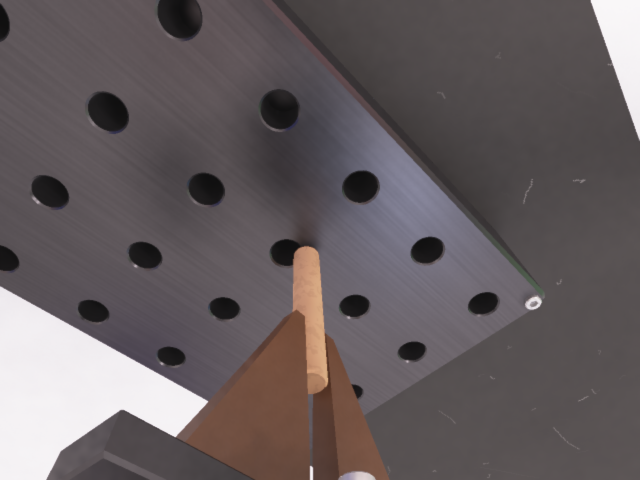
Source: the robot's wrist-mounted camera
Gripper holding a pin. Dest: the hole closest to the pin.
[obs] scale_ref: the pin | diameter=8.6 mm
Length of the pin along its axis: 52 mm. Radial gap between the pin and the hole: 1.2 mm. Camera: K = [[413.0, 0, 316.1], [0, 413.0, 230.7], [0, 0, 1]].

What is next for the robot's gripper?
Move the pin 6.7 mm left. Then slide it straight in.

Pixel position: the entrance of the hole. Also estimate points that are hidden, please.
(286, 254)

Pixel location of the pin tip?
(306, 256)

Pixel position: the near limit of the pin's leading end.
(306, 247)

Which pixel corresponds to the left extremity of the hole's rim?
(271, 253)

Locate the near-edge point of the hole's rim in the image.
(287, 240)

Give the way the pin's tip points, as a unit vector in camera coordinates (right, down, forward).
[-0.04, -0.52, 0.86]

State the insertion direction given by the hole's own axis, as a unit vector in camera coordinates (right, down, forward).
[-0.02, -0.50, 0.86]

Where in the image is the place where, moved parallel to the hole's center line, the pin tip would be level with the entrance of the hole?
(306, 253)

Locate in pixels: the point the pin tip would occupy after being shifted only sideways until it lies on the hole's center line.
(286, 256)

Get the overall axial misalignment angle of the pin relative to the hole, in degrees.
1
